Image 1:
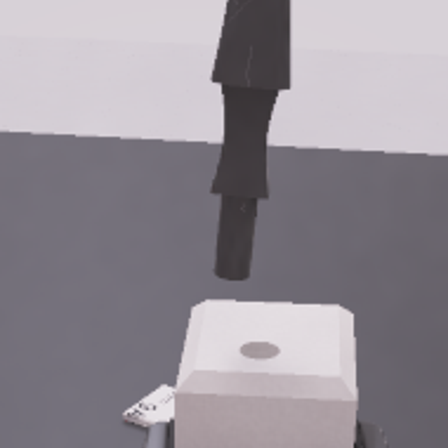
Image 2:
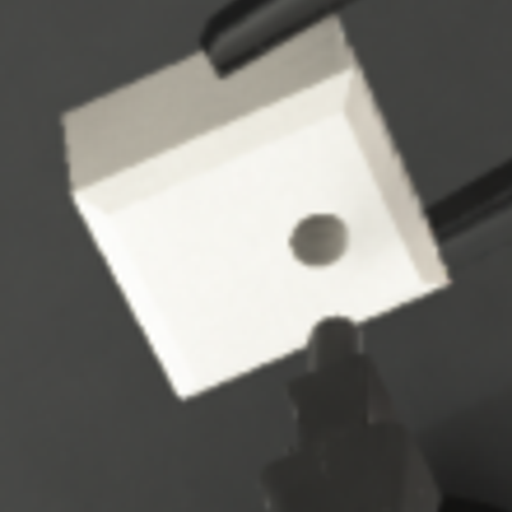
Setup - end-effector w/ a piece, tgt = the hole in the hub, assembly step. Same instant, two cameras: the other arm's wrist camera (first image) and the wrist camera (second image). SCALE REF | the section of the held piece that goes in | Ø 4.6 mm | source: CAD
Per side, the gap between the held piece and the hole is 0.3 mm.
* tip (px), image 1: (231, 274)
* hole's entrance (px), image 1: (259, 350)
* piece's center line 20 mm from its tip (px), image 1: (247, 116)
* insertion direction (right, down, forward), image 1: [-0.01, 0.89, 0.46]
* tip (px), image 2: (335, 338)
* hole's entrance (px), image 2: (319, 240)
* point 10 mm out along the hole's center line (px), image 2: (336, 297)
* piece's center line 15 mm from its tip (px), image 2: (343, 428)
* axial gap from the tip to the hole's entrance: 9.5 mm
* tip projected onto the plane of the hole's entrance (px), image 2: (320, 284)
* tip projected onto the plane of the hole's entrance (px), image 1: (230, 343)
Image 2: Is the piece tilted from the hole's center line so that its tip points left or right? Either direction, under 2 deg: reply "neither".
right
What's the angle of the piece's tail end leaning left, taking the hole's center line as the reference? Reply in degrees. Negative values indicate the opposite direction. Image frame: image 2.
+5.0
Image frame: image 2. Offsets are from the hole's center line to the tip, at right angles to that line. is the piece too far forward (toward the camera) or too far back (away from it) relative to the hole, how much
too far back, 4.0 mm
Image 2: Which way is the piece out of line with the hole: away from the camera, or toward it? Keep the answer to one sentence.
It is out of line away from the camera.
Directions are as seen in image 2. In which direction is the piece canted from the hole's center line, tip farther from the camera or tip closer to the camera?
farther
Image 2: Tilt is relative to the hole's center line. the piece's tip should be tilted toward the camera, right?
yes
